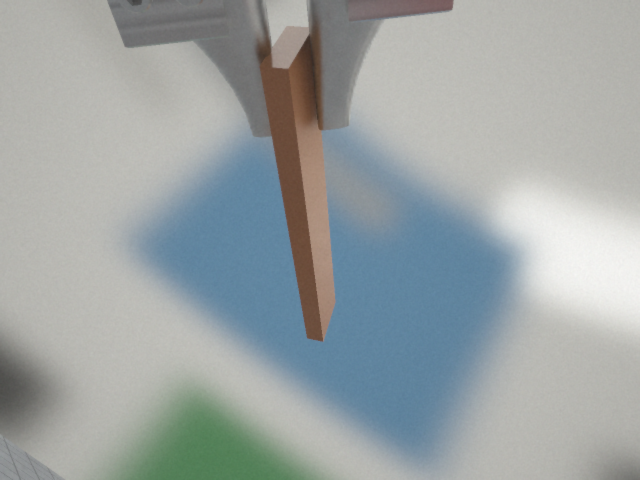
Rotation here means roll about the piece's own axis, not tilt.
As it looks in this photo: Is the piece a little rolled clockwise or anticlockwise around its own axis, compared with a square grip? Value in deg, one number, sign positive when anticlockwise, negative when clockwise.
-21.2
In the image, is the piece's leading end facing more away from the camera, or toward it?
away
